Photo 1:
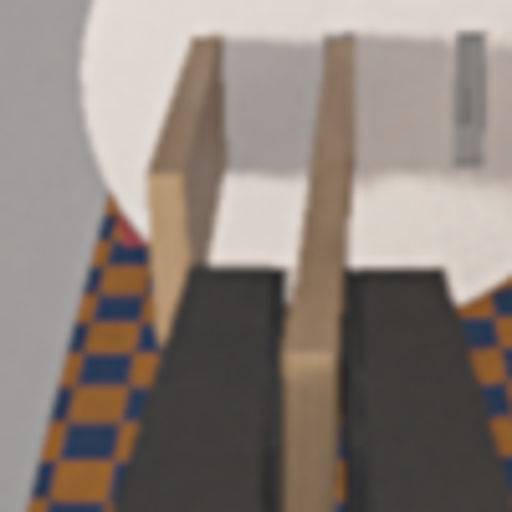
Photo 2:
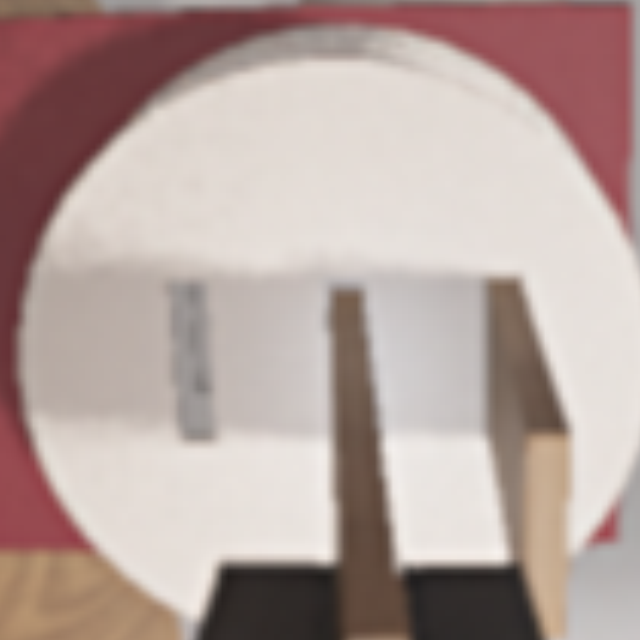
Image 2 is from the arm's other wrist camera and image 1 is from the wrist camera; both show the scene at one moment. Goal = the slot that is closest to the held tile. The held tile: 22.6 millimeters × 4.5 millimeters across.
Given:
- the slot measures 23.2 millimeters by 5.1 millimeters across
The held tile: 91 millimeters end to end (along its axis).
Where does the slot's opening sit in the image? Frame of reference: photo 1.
(339, 103)
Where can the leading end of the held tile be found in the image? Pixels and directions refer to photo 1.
(341, 108)
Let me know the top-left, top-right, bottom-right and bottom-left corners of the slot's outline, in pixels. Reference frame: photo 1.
(322, 32), (355, 31), (356, 171), (324, 172)
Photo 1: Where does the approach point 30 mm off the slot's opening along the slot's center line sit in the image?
(342, 178)
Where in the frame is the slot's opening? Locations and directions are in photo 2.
(347, 361)
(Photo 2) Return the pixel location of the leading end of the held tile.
(345, 369)
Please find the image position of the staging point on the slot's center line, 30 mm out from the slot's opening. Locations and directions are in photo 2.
(342, 449)
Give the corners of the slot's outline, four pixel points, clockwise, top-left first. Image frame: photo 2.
(326, 277), (365, 277), (368, 442), (331, 442)
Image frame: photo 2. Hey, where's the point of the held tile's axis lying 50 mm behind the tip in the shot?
(358, 535)
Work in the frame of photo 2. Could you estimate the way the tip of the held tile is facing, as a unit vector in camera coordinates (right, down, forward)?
[-0.04, -0.35, 0.94]
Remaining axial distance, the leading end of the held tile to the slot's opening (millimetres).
2.8 mm
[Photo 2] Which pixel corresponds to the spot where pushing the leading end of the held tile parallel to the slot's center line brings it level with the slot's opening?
(346, 362)
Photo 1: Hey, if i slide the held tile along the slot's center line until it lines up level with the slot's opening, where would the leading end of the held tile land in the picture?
(340, 102)
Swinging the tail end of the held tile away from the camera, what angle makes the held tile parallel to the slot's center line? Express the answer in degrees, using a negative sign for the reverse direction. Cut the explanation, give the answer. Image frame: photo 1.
-0.3
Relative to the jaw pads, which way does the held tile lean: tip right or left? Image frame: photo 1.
Right
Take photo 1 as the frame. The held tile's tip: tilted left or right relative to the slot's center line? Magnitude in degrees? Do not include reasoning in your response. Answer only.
Right, 2.6°
